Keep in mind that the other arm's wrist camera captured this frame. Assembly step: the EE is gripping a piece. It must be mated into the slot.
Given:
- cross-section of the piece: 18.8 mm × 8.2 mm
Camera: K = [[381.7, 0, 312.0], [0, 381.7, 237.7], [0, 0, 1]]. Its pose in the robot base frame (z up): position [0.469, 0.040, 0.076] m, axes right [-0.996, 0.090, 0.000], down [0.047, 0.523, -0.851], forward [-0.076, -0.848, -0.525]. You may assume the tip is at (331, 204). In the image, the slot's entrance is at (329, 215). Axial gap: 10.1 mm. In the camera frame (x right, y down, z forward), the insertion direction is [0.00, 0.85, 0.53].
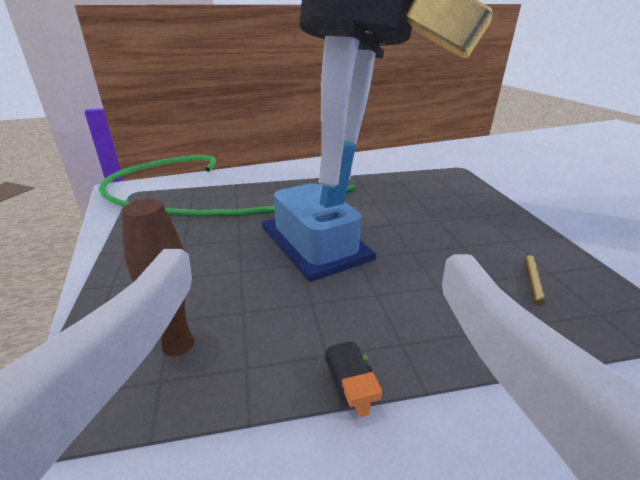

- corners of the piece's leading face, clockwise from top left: (319, 204), (337, 200), (343, 204), (325, 208)
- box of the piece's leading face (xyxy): [319, 200, 343, 208]
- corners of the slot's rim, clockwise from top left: (313, 215), (337, 208), (345, 214), (320, 221)
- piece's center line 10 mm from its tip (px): (334, 191)
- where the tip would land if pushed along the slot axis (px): (331, 216)
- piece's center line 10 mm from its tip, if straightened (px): (332, 191)

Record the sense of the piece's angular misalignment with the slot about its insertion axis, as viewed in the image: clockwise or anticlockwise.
anticlockwise

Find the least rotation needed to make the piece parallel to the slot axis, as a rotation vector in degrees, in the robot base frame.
[-1, 8, 0]

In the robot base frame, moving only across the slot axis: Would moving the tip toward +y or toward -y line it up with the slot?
-y

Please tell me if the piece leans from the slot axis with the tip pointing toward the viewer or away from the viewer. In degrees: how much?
toward, 2 deg

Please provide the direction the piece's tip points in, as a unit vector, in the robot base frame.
[0.15, 0.02, -0.99]

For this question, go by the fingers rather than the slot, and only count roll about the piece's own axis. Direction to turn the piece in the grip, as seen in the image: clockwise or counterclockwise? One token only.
counterclockwise

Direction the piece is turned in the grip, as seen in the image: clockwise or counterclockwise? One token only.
clockwise

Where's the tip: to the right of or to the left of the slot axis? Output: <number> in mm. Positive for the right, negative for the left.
1.6

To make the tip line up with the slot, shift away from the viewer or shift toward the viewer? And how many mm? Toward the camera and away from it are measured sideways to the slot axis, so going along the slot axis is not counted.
away, 2.2 mm

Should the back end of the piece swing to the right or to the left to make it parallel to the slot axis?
left

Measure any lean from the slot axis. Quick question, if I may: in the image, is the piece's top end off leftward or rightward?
It is off 8° rightward.
